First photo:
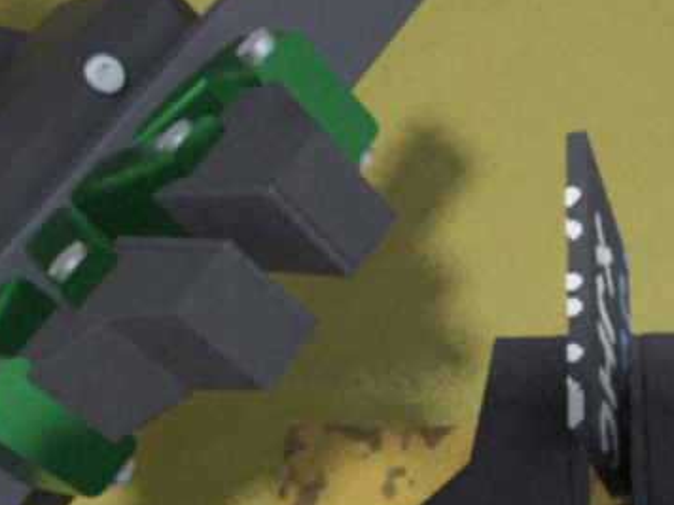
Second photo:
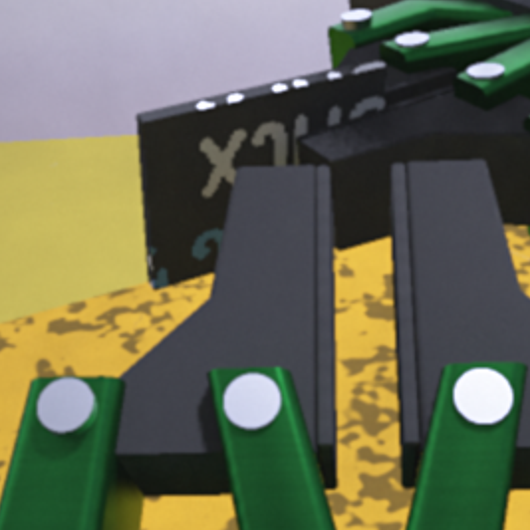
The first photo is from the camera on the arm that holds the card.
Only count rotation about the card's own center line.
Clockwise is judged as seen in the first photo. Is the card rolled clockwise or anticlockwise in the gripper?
anticlockwise
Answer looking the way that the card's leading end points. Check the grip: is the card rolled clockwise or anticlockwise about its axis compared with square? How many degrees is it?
anticlockwise, 10°
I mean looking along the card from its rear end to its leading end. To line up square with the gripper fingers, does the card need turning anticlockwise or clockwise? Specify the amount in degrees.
clockwise, 10°
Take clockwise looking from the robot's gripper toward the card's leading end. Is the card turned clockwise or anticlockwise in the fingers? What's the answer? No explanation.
anticlockwise
